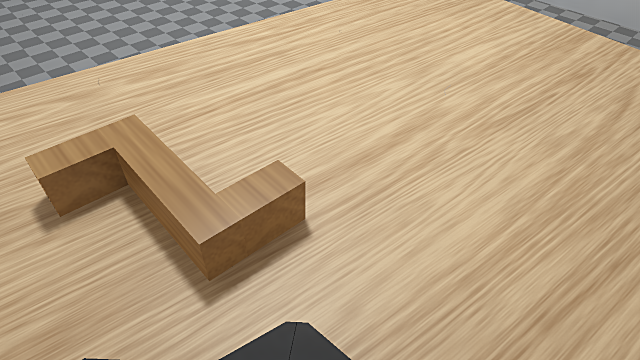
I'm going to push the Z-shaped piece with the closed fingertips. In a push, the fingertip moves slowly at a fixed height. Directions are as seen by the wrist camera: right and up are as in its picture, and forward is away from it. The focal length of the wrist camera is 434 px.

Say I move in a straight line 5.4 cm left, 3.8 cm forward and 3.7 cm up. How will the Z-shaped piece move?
It slides along with almost no turn.
